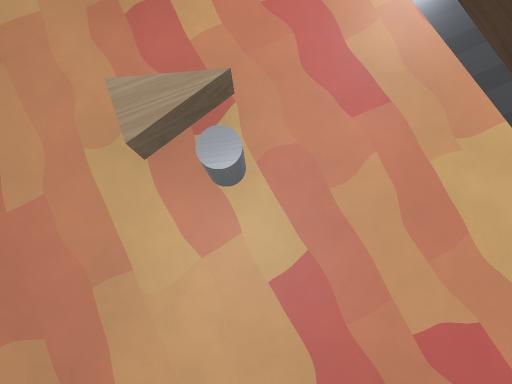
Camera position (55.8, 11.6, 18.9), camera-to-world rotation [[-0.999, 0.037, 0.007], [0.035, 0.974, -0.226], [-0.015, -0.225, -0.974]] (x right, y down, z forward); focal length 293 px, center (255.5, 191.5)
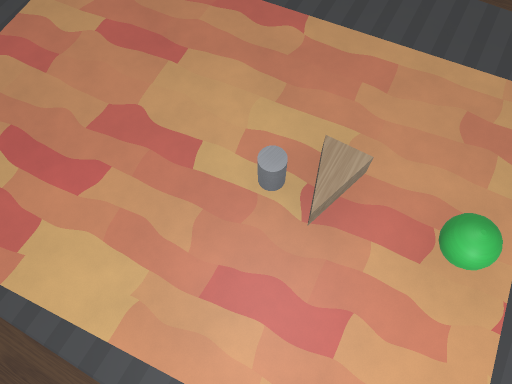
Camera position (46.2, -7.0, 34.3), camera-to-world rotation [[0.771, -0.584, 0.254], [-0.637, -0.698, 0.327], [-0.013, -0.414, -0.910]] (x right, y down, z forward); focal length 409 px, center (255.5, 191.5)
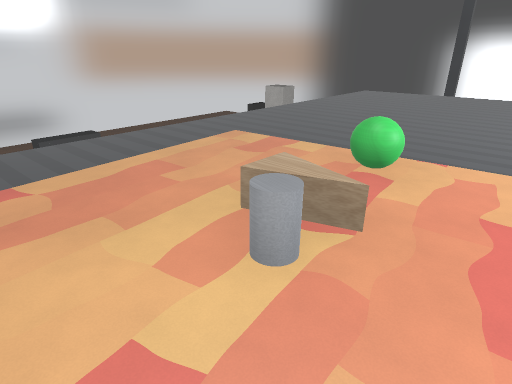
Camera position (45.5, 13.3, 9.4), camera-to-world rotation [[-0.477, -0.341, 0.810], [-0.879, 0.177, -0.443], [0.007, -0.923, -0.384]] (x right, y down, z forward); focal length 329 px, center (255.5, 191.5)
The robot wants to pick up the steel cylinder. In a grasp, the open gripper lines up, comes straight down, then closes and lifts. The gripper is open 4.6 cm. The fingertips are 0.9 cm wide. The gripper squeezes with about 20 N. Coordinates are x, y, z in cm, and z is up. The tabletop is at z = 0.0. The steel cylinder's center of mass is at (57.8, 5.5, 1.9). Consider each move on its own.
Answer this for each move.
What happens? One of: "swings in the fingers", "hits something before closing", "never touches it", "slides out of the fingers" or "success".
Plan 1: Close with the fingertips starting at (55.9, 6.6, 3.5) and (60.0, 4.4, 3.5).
success
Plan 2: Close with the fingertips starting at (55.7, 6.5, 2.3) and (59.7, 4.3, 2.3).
success
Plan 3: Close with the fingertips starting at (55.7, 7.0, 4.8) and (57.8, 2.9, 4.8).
never touches it
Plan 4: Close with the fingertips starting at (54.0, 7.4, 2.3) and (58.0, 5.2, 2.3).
hits something before closing
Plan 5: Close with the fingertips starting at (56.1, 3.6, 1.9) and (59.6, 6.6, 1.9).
success
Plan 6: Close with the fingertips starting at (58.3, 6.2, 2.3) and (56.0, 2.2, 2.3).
hits something before closing
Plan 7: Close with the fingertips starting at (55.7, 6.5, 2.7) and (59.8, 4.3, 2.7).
success
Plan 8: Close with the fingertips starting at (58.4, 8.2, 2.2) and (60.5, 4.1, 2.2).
slides out of the fingers
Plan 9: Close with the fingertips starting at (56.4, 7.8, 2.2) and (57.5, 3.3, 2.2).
success
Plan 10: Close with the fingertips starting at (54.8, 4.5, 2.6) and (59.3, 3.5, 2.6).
slides out of the fingers
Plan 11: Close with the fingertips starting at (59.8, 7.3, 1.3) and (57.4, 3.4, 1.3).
success
